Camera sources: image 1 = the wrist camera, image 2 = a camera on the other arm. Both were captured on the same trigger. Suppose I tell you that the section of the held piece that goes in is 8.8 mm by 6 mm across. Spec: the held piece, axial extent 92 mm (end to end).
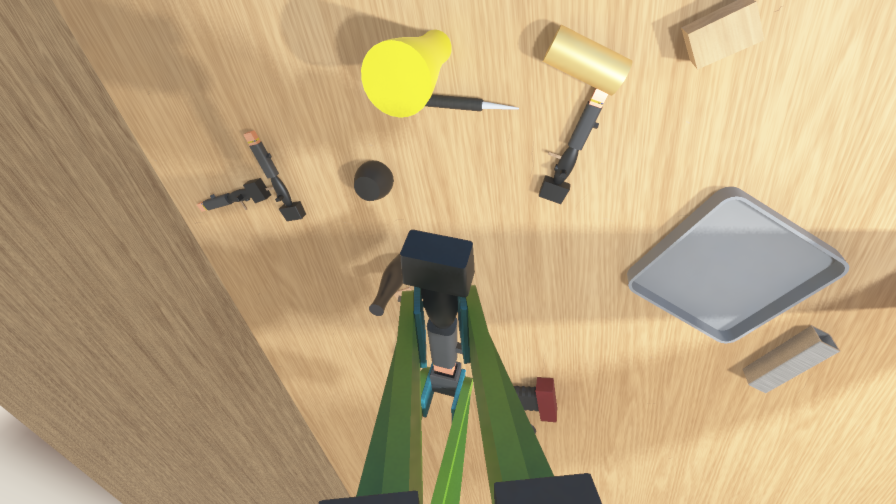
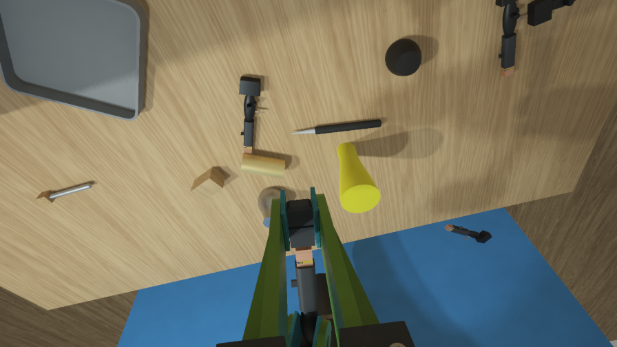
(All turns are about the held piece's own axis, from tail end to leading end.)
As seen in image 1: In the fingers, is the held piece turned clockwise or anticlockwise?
clockwise
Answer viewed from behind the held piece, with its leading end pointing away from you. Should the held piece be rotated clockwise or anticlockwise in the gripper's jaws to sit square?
anticlockwise
